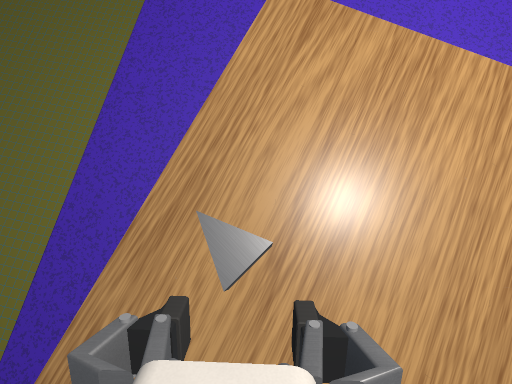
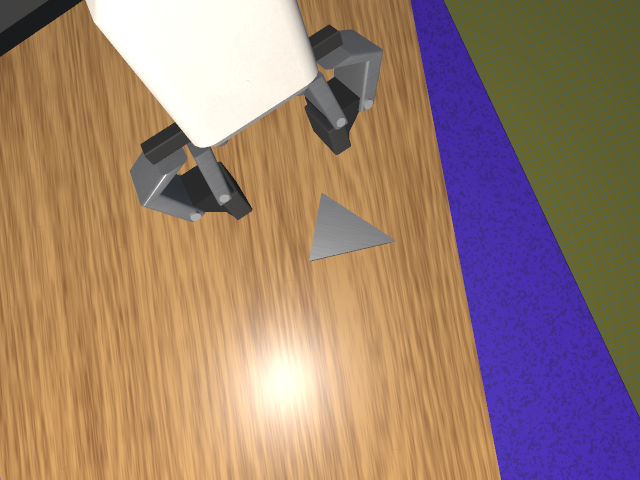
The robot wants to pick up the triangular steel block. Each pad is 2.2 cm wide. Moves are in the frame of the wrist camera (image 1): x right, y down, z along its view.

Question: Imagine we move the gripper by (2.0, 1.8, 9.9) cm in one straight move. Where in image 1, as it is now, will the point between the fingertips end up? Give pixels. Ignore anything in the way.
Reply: (272, 291)

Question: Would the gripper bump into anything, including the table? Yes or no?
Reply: Yes
